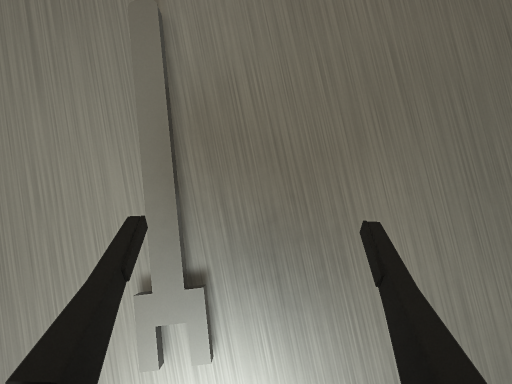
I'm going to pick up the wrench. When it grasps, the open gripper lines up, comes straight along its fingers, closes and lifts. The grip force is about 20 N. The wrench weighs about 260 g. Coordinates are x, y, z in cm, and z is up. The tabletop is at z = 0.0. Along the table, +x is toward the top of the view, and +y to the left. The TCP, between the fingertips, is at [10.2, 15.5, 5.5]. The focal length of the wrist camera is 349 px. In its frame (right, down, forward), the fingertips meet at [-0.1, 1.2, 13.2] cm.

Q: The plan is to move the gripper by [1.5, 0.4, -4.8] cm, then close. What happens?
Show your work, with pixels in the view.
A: Open fingertips: [168, 194] and [323, 197]
Their height above the table: 0.6 cm
Way in: a finger hits the wrench at [165, 206].
Answer: A finger hits the wrench on the way in.

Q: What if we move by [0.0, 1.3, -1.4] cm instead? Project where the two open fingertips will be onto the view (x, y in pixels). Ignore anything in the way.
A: [124, 221] and [319, 226]

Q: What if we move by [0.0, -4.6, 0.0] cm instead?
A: [268, 221] and [481, 226]

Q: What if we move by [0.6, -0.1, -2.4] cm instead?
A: [164, 208] and [345, 213]

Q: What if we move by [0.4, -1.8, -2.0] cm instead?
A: [202, 211] and [388, 215]

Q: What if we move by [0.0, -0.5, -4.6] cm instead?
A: [183, 222] and [342, 225]

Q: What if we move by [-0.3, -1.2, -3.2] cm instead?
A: [193, 228] and [366, 232]
